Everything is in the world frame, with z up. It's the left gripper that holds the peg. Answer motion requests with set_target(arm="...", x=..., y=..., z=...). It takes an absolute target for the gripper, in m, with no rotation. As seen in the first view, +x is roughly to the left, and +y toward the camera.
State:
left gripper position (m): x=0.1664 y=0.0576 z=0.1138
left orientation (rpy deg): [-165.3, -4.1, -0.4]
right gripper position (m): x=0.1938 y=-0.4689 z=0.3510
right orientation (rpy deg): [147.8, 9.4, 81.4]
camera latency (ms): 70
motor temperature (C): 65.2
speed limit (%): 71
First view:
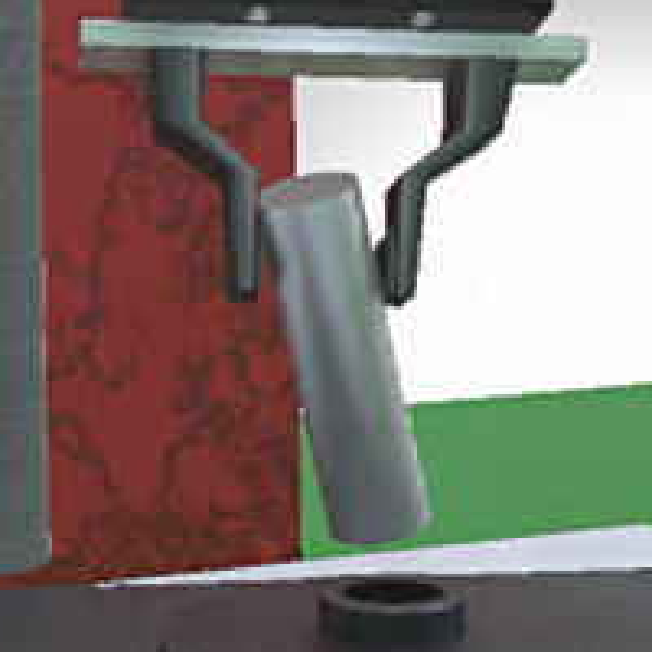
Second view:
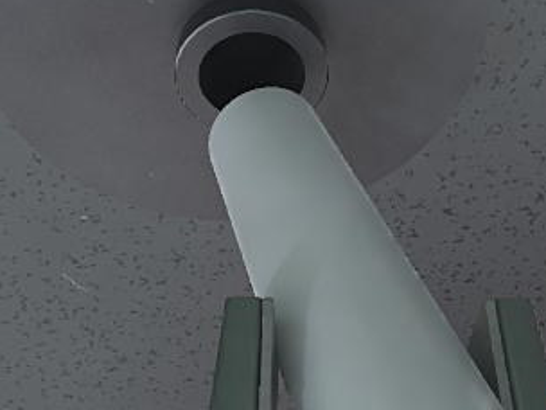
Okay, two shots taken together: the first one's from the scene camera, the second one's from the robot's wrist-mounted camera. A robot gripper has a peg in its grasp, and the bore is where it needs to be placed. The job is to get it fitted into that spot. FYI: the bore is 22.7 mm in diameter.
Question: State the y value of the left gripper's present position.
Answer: 0.0576

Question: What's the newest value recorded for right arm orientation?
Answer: [147.8, 9.4, 81.4]
